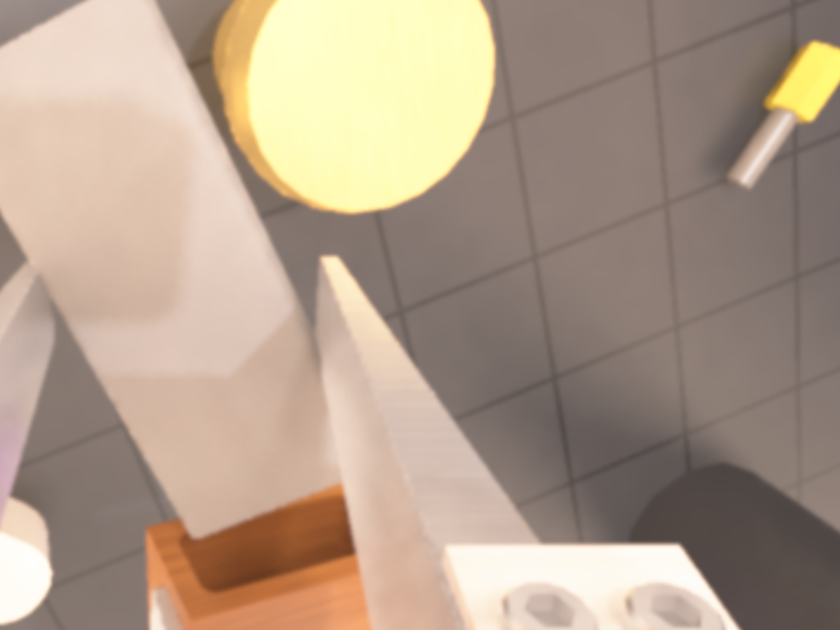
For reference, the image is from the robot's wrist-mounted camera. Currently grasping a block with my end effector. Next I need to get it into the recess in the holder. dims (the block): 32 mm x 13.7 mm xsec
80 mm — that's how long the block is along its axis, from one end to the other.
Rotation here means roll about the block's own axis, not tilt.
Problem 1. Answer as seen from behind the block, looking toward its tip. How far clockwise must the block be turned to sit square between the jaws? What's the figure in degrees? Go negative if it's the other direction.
-1
